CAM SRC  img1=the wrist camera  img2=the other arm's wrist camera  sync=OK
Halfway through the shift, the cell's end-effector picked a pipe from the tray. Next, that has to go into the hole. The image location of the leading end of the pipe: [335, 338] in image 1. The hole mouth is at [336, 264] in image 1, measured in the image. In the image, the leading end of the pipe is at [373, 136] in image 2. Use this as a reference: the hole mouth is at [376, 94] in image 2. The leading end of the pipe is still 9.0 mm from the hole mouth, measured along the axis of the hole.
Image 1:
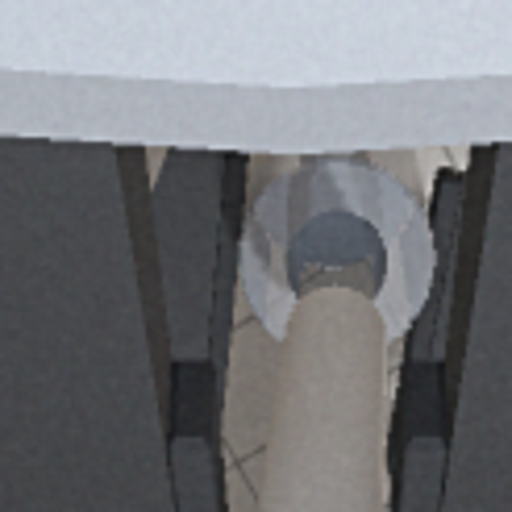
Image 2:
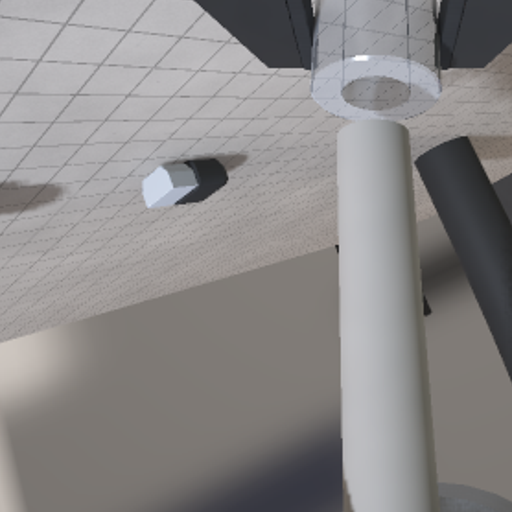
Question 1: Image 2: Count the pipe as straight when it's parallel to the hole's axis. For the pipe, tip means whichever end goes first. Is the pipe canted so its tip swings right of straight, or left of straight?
Left
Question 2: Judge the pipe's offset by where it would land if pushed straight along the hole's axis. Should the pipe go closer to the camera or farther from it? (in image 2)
Farther
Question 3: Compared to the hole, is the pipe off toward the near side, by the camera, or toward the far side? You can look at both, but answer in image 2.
Toward the near side, 3.8 mm.
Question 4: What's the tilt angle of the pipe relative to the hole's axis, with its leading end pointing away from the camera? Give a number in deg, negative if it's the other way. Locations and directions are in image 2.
0
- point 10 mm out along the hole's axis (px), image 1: [338, 302]
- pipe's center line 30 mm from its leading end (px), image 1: [322, 486]
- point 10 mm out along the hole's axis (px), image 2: [375, 154]
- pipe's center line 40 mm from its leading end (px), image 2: [389, 467]
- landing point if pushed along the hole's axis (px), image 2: [373, 80]
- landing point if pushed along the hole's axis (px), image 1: [334, 303]
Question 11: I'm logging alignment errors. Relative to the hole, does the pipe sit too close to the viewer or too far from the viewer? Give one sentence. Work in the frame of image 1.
It sits too far from the viewer.
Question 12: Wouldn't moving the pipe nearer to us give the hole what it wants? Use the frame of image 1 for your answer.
Yes
